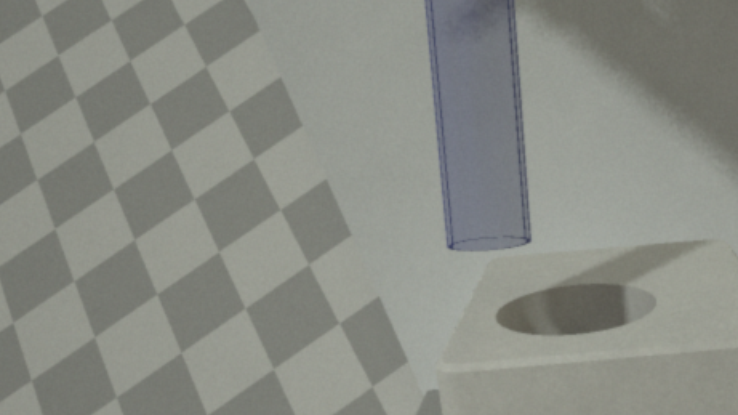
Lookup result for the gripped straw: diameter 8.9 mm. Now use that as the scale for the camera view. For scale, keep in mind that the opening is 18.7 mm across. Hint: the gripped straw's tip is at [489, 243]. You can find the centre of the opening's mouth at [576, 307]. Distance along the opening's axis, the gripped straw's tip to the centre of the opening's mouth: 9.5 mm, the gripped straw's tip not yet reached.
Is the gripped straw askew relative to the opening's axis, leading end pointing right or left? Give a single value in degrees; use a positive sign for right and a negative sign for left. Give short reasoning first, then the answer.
Leading end at [489, 243]
20 mm back along its center line: [474, 50]
If it were straight, that would be at [466, 50]
The difference has a component of 6.9 px right
At about 10.03 px/mm, that's 6.9 / 10.03 = 0.7 mm
Its back end leans asin(0.7 / 20) = 2° that way, so its leading end points left
Final answer: -2
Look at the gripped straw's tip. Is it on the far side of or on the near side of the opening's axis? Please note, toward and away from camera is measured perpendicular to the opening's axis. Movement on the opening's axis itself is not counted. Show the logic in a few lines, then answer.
Leading end at [489, 243], opening at [576, 307]
Gap along the axis ≈ 9.5 mm
Pushed straight in, it lands at [499, 327]
Its miss has a component of 11.2 px to the near side
Scale that way ≈ 2.76 px/mm
Offset = 11.2 / 2.76 = 4.1 mm
Final answer: Near side
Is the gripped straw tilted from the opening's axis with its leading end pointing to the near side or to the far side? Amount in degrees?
Near side, 4 degrees
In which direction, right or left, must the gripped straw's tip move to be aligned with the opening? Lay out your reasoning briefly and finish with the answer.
Leading end at [489, 243], opening at [576, 307]
Gap along the axis ≈ 9.5 mm
Pushed straight in, it lands at [499, 327]
Its miss has a component of 78.6 px left
Scale that way ≈ 8.95 px/mm
Offset = 78.6 / 8.95 = 8.8 mm
Final answer: Right
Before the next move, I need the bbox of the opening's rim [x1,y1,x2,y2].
[495, 283, 656, 335]
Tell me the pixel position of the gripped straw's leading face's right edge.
[531, 240]
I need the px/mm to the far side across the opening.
2.6
